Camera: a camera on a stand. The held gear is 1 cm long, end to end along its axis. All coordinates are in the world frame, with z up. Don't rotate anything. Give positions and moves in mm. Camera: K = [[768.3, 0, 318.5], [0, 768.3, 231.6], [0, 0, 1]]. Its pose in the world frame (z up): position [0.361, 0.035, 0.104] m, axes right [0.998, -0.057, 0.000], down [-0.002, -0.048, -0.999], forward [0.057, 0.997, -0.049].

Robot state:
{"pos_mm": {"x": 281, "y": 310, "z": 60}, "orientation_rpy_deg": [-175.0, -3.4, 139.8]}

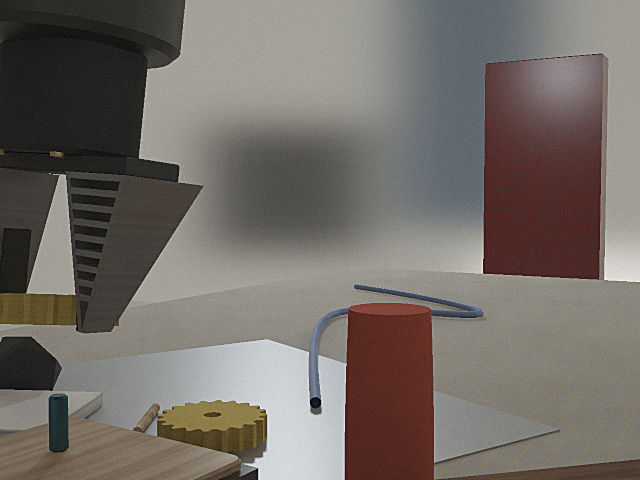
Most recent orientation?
[-175.0, -3.4, 139.8]

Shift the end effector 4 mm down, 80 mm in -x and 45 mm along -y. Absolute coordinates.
{"x": 201, "y": 265, "z": 56}
